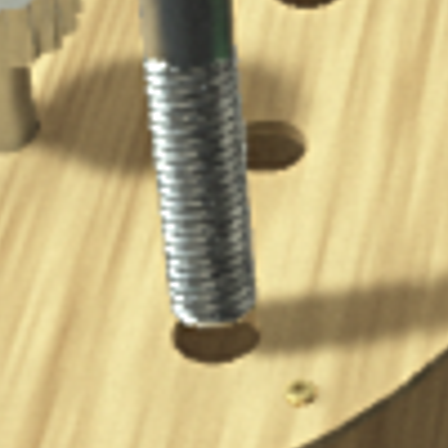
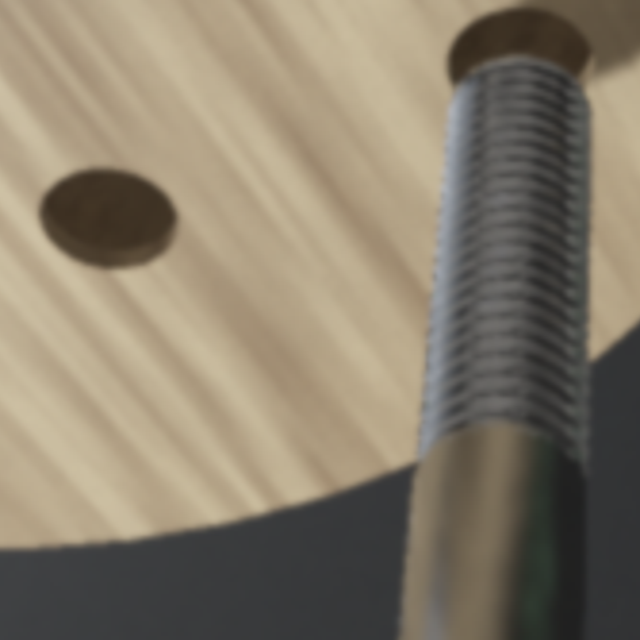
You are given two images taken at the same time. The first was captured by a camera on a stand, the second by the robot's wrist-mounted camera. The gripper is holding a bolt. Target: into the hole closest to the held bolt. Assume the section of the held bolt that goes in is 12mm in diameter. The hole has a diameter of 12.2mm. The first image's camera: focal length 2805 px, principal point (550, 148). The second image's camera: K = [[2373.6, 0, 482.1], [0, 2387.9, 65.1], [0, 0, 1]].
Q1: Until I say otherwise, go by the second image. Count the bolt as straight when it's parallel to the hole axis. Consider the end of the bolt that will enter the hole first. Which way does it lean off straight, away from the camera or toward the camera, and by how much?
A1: Away from the camera, 3.3°
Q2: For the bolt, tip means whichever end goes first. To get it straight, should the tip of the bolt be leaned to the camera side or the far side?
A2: Lean it 3.3° to the camera side.
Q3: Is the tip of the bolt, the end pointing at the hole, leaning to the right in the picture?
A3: Yes
